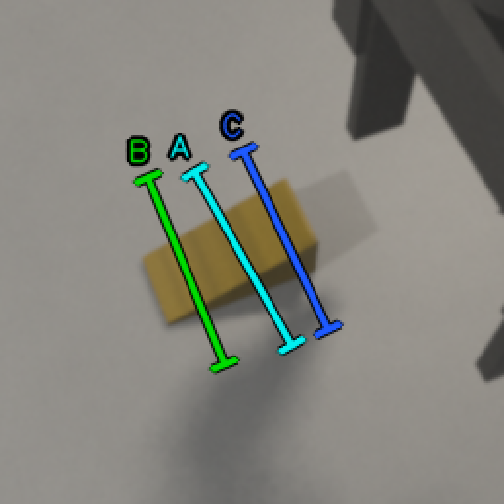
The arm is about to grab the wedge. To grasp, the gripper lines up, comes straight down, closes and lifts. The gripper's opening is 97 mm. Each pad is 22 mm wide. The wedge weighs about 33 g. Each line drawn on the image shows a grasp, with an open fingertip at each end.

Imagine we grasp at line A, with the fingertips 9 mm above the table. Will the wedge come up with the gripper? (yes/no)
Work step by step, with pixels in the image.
Open fingertips: [194, 171] and [291, 345]
Way in: clear.
The fingers overlap it by 12 mm from their tips.
Width at the pads: 35 mm
Once gripped, the pads press on it head-on.
Weight: about 33 g
Center of mass: [247, 249], 4 mm horizontally from the middle of where it's gripped
The pads can hold that.
Answer: yes
